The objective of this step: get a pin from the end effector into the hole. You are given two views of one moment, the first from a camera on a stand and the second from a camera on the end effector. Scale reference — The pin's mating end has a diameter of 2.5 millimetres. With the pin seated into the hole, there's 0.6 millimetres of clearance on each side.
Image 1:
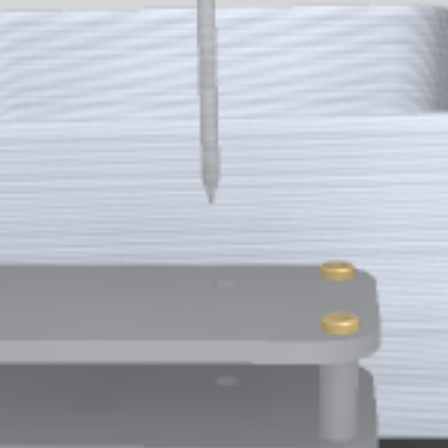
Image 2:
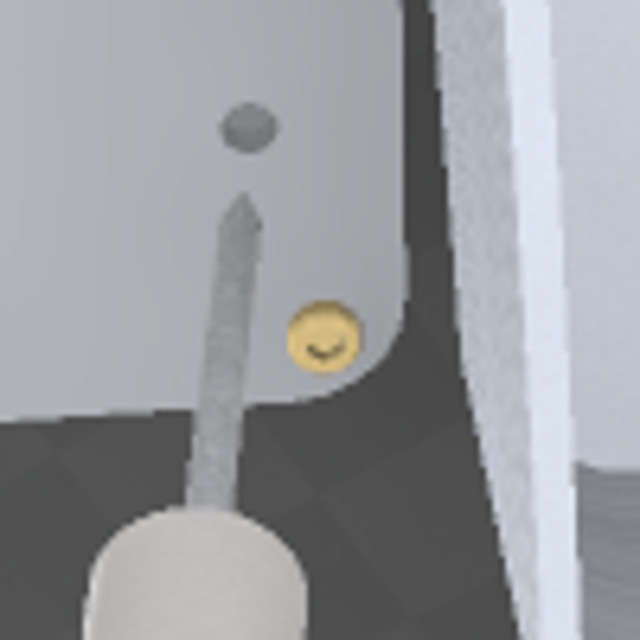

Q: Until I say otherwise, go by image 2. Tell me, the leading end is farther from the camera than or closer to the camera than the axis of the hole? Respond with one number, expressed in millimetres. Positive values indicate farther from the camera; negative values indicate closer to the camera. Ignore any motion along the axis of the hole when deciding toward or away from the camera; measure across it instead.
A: -2
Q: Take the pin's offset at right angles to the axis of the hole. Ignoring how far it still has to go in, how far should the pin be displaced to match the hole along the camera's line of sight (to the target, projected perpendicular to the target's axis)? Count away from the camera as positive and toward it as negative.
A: +2 mm
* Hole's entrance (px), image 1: (226, 283)
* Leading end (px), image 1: (211, 204)
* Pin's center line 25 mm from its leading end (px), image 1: (206, 27)
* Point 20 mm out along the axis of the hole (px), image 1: (224, 145)
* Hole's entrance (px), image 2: (249, 128)
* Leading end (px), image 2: (243, 194)
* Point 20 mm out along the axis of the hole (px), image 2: (270, 288)
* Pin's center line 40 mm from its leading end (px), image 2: (199, 586)
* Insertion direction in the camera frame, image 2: [-0.03, -0.71, 0.71]
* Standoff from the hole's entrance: 12 mm
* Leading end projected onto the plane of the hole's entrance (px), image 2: (232, 103)
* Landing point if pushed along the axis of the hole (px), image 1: (212, 285)
